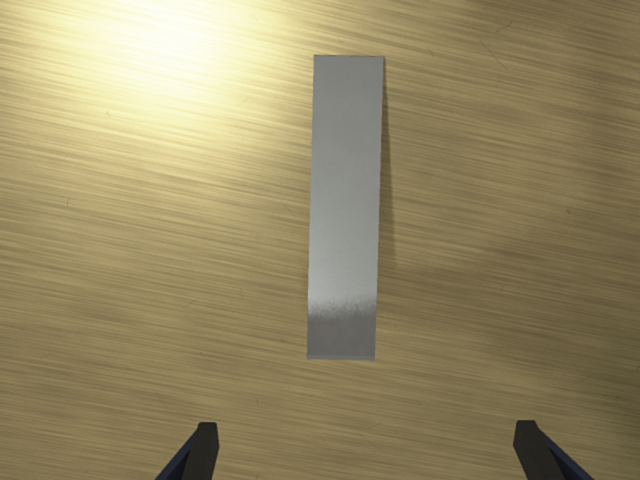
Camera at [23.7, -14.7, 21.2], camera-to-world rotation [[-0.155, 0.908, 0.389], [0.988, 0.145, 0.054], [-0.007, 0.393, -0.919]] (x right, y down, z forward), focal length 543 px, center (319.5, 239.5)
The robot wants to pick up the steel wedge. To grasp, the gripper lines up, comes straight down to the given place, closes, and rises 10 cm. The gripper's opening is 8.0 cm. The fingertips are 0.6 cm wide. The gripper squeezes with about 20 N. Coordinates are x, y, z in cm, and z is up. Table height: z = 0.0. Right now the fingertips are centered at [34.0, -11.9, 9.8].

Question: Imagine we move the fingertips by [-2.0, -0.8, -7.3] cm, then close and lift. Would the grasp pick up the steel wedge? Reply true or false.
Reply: true
